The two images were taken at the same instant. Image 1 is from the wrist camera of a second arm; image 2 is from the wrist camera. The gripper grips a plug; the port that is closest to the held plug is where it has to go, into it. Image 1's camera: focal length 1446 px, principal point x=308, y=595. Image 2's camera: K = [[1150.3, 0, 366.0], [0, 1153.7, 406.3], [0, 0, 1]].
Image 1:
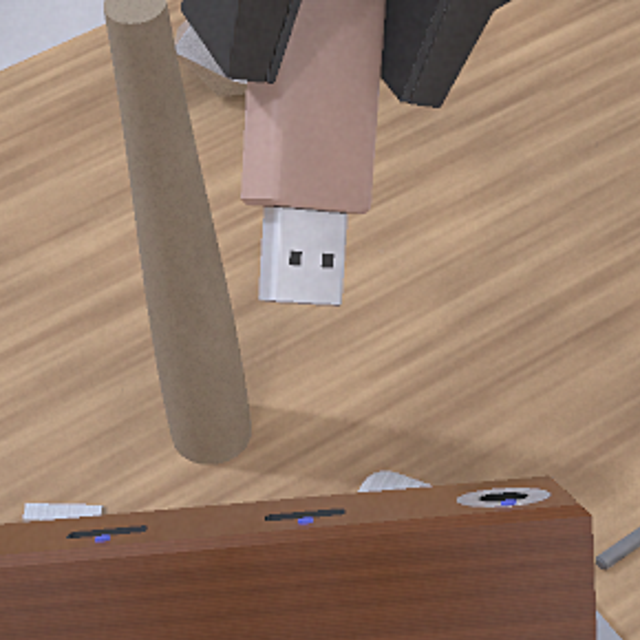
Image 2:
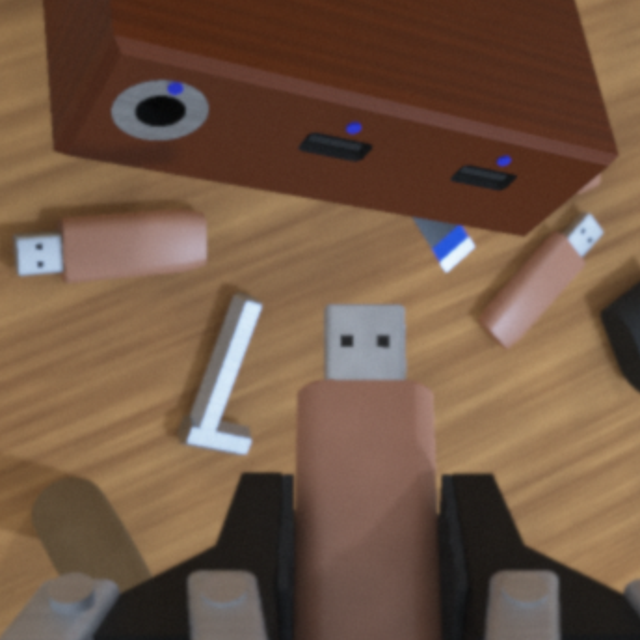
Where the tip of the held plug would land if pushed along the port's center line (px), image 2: x=332, y=135
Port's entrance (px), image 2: x=335, y=147

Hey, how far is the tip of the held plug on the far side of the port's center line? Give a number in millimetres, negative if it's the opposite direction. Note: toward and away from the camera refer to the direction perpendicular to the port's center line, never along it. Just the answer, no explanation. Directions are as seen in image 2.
-2.9
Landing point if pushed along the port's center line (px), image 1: x=318, y=516
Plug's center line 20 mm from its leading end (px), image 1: x=310, y=141
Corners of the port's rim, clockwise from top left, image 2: x=310, y=130, x=376, y=144, x=359, y=163, x=295, y=150
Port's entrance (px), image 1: x=305, y=514
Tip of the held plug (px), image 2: x=364, y=311

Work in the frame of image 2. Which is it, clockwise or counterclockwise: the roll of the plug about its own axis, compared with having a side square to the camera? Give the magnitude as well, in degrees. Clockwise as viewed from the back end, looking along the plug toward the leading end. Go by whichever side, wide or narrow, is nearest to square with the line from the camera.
2° clockwise
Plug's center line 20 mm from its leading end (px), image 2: x=365, y=451

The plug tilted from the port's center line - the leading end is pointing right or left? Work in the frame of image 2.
Right

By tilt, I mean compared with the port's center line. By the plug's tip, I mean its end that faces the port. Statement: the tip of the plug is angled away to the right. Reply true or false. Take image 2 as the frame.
true
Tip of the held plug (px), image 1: x=300, y=303
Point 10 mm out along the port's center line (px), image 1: x=298, y=441

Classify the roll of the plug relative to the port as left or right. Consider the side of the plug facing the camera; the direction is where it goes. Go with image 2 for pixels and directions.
Left

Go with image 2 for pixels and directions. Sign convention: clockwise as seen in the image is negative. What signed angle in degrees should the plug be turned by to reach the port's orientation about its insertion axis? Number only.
-28

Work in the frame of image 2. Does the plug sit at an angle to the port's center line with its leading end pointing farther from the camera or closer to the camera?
Farther

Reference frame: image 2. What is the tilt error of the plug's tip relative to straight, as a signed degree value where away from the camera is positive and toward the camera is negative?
+3°
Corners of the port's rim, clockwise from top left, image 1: x=265, y=514, x=344, y=507, x=345, y=514, x=264, y=521
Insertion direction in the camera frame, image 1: [0.09, 0.97, 0.25]
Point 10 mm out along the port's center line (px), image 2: x=346, y=207
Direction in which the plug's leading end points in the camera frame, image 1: [-0.06, 0.98, 0.21]
